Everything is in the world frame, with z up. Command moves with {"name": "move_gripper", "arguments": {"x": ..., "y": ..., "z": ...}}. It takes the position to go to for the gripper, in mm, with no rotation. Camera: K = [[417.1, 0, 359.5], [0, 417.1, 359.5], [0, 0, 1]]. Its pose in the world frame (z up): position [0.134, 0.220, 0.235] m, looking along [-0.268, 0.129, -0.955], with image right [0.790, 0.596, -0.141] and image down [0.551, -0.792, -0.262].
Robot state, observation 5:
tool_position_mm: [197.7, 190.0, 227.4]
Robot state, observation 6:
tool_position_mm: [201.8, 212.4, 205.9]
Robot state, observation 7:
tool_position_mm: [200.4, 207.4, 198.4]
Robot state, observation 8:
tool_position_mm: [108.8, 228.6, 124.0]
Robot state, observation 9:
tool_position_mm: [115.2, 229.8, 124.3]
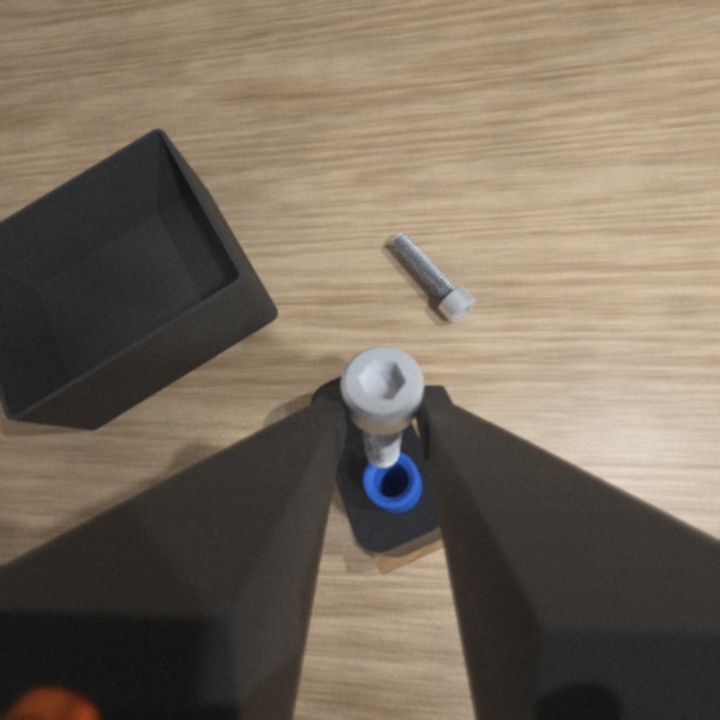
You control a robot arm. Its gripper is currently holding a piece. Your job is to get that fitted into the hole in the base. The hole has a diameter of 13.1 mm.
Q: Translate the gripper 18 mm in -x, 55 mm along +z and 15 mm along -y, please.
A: {"name": "move_gripper", "arguments": {"x": 97.2, "y": 214.8, "z": 179.3}}
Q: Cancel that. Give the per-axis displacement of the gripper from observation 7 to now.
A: [-85.2, 22.4, -74.1]
